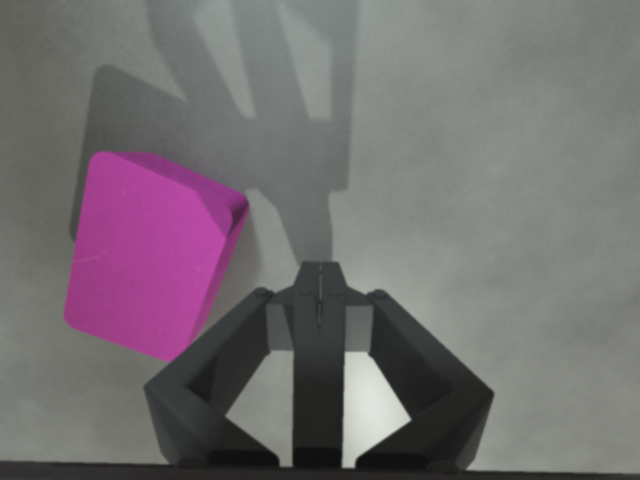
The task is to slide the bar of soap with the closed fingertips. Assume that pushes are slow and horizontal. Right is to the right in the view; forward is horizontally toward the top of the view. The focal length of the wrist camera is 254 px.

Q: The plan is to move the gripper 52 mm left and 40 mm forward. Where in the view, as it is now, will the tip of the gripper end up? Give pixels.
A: (200, 194)

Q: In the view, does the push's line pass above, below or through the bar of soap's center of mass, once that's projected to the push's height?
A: Above it

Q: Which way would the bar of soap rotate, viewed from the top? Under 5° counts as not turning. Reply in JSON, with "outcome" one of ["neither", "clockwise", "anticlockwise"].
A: {"outcome": "anticlockwise"}

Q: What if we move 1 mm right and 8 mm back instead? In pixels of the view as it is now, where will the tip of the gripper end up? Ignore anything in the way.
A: (322, 294)

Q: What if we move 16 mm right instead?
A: (353, 279)
